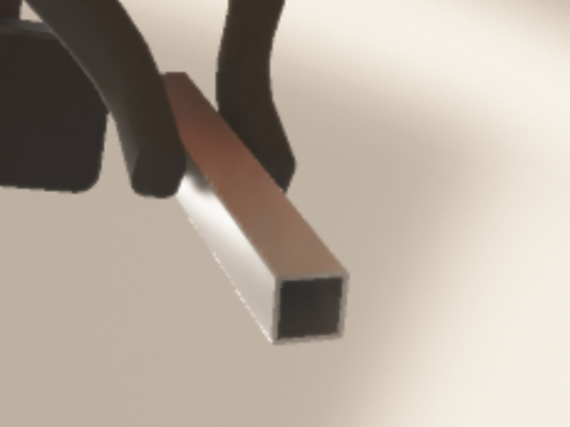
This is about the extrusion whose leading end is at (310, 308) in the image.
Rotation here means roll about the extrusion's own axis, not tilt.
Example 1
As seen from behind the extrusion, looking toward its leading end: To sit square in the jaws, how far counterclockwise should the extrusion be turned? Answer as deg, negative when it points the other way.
9

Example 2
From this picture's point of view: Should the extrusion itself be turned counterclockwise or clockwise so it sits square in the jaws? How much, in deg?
9° clockwise

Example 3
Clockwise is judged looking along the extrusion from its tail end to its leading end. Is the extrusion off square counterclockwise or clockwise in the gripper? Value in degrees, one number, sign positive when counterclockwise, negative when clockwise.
-9

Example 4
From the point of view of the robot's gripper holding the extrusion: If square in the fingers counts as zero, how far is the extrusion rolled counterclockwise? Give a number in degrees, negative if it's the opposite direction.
-9
